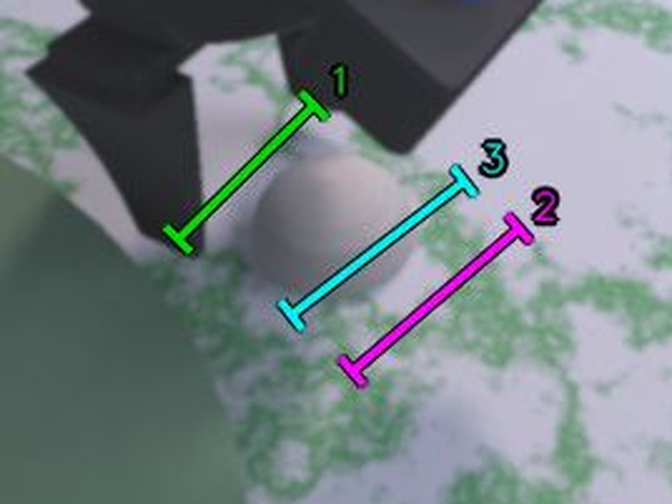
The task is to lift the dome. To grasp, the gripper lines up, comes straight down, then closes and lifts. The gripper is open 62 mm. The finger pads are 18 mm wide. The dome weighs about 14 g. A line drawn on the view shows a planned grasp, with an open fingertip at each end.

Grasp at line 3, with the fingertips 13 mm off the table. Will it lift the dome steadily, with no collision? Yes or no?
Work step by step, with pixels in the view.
Open fingertips: (291, 314) and (464, 181)
Way in: clear.
The fingers overlap it by 6 mm from their tips.
They meet a corner or a slope.
That's too steep for friction to hold.
Answer: No
